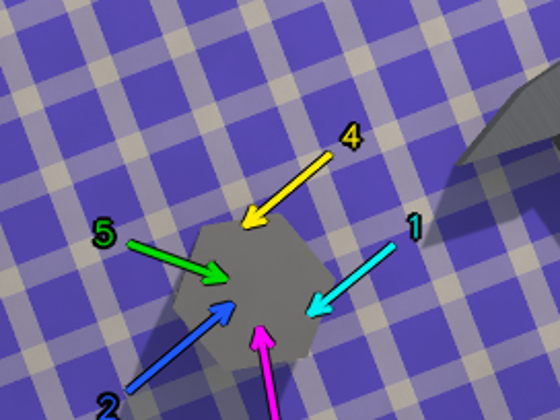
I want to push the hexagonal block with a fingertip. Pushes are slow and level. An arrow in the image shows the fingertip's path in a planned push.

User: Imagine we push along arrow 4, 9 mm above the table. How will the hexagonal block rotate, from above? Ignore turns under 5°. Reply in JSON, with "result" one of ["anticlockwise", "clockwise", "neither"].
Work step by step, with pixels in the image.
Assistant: The push goes from (329, 155) to (246, 224).
In the image, it goes mostly left.
The center of mass is at (253, 290).
The push's line passes above the center of mass.
Pushing left, above the center of mass, turns it counterclockwise.
Answer: {"result": "anticlockwise"}
